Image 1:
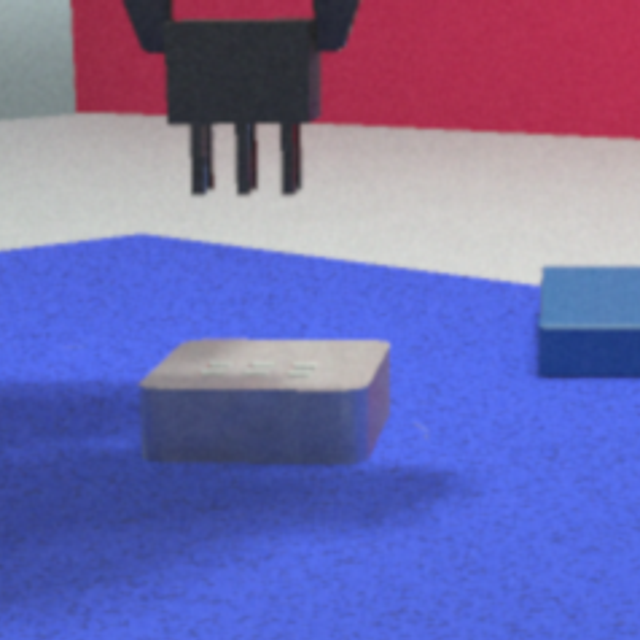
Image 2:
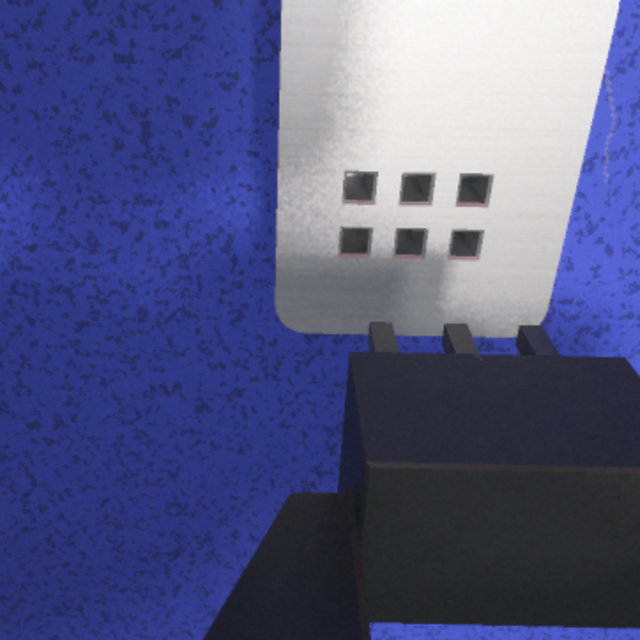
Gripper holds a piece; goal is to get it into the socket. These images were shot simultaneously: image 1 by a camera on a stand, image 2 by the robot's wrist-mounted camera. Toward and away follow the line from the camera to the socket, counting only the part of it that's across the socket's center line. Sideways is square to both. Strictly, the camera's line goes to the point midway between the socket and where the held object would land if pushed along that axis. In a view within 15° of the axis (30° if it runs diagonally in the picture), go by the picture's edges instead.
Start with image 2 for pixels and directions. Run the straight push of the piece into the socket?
No. Move the piece 3 mm right and 5 mm toward the camera. Then push it straight in.

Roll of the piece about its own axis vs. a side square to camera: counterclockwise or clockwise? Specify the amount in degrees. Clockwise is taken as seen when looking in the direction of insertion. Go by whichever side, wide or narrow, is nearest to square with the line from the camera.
Clockwise, 24.7 degrees
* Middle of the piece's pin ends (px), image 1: (247, 192)
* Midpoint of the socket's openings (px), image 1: (257, 369)
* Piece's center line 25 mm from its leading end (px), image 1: (243, 45)
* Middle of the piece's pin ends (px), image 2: (448, 365)
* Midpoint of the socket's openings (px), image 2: (413, 217)
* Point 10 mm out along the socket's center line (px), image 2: (424, 242)
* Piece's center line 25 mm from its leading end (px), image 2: (503, 517)
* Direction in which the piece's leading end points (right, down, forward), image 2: [0.01, -0.54, 0.84]
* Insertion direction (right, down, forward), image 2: [0.01, -0.54, 0.84]
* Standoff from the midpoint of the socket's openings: 33 mm
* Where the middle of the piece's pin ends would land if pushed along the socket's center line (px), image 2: (407, 253)
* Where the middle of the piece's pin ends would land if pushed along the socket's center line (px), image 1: (252, 374)
